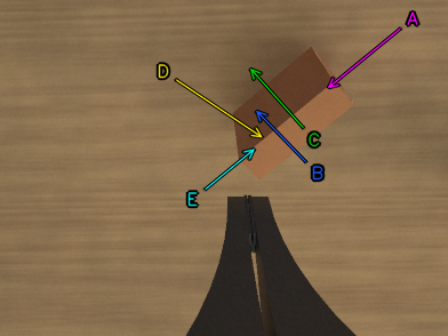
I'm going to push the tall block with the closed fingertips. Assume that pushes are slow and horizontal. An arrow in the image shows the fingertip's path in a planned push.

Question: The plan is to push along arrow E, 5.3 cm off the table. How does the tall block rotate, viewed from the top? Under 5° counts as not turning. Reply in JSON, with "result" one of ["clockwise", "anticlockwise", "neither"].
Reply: {"result": "neither"}
